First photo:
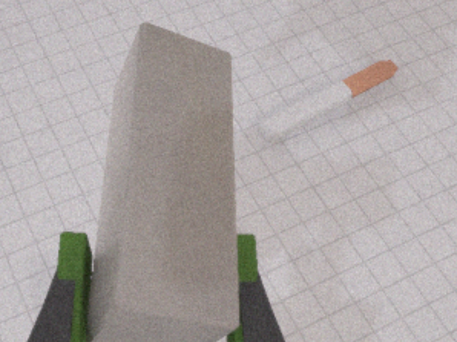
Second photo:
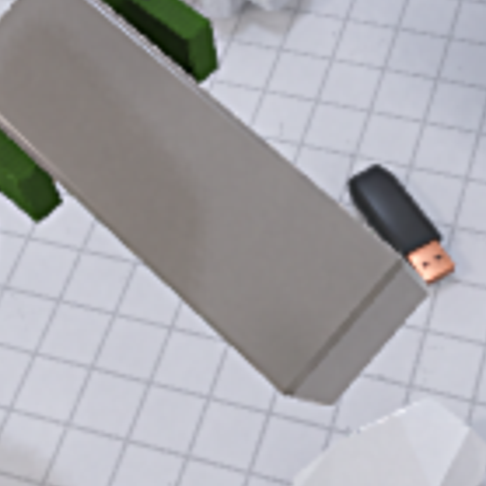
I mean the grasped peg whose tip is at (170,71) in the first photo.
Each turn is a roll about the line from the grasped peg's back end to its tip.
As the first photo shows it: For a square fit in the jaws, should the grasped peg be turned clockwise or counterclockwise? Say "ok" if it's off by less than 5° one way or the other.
Counterclockwise
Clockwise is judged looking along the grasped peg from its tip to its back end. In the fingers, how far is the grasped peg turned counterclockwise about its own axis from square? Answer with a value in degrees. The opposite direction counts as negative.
21
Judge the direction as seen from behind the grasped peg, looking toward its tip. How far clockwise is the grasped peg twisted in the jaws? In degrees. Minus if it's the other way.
21
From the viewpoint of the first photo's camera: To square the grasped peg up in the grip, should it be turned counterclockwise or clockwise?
Counterclockwise
